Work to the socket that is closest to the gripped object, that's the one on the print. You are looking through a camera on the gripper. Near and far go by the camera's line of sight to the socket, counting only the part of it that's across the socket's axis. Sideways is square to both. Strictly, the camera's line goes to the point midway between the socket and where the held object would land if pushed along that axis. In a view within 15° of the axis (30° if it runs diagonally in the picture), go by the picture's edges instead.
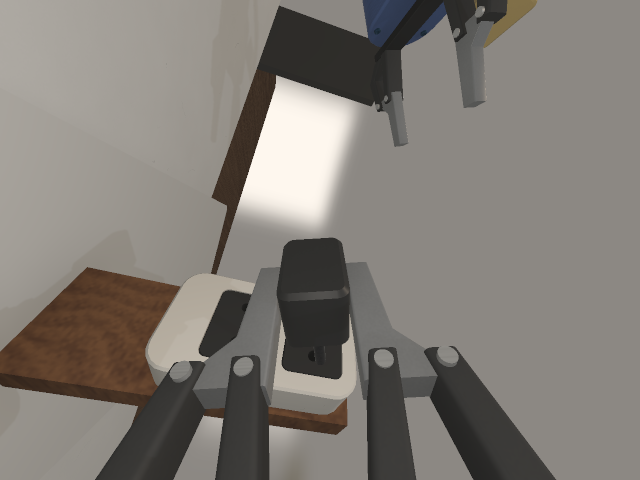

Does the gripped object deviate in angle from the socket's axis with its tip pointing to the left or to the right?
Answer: right
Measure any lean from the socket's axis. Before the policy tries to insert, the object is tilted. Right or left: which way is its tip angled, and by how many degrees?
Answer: Right, 20 degrees
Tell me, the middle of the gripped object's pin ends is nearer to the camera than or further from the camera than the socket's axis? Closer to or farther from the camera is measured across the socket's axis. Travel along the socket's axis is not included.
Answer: nearer
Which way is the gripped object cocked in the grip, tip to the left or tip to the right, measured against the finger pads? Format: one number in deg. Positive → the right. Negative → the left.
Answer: 0
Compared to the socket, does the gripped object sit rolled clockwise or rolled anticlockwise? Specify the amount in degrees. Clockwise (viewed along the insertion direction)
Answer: anticlockwise, 4°
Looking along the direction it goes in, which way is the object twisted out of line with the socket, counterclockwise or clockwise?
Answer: It's twisted 4° counterclockwise out of line.
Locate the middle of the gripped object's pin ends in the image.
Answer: (319, 340)
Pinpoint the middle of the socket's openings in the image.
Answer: (314, 337)
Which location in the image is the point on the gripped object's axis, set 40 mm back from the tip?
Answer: (313, 271)
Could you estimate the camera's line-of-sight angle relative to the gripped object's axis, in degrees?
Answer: 35°
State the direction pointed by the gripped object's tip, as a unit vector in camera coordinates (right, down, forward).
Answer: [0.06, 0.83, 0.55]
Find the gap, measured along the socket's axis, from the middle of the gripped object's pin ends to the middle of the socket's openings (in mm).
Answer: 17 mm
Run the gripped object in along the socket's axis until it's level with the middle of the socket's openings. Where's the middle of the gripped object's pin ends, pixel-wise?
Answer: (310, 357)
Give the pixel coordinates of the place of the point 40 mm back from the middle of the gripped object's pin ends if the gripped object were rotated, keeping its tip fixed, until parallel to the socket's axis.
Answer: (350, 284)
